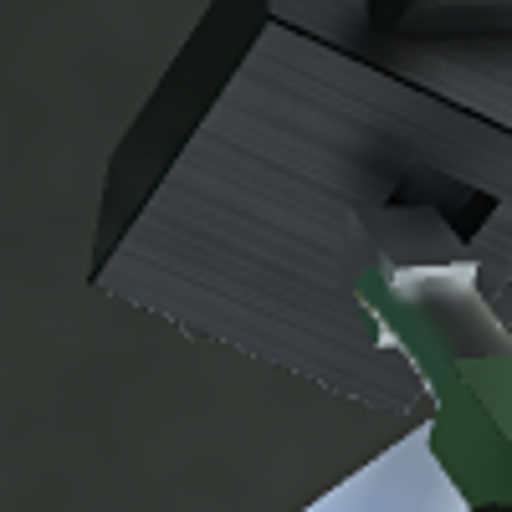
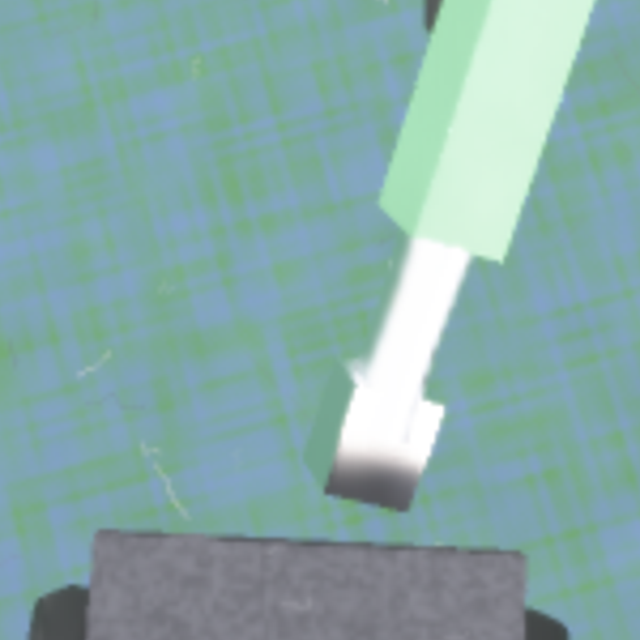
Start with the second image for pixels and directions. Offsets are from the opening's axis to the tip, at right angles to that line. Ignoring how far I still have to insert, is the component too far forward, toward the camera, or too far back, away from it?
It's too far back.
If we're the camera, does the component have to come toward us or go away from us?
toward us
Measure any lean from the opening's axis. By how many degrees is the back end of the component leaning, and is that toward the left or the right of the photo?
16°, toward the right.
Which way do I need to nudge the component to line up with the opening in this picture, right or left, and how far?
Right, 1.8 mm
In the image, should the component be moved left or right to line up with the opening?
Right
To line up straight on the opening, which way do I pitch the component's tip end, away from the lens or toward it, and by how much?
Toward the lens, 19°
